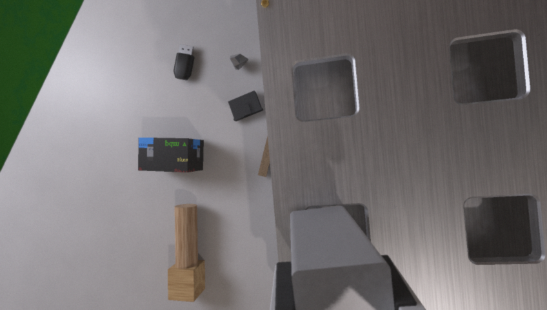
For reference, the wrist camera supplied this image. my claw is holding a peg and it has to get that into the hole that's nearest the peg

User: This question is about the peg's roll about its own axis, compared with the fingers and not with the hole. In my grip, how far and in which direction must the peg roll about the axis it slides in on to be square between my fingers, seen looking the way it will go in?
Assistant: 2° clockwise

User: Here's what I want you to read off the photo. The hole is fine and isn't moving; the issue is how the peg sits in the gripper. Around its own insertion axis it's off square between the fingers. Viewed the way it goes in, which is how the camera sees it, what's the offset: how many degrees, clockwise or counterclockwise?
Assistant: 2 degrees counterclockwise

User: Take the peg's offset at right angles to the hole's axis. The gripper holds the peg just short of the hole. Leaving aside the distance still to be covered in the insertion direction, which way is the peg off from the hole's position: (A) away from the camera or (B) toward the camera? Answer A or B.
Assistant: B

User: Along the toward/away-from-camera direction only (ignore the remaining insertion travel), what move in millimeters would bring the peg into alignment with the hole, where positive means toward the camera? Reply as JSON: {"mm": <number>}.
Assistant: {"mm": -1.7}

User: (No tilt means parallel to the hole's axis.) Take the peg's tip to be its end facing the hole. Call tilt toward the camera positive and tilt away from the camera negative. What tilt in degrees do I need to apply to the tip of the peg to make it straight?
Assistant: -5°

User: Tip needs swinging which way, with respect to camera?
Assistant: Away from the camera.

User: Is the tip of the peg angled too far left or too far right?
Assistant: Too far left

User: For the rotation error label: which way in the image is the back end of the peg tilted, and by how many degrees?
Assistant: Right, 6°
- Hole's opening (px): [337, 236]
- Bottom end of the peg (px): [320, 235]
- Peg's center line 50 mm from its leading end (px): [334, 280]
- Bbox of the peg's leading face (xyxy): [289, 205, 351, 264]
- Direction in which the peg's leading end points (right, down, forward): [0.05, -0.08, 1.00]
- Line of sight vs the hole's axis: 16 deg
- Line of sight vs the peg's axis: 21 deg
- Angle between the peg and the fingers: 10 deg
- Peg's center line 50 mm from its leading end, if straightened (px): [320, 271]
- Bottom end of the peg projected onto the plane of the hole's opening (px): [320, 234]
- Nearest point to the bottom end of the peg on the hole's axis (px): [337, 237]
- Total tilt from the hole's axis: 8 deg
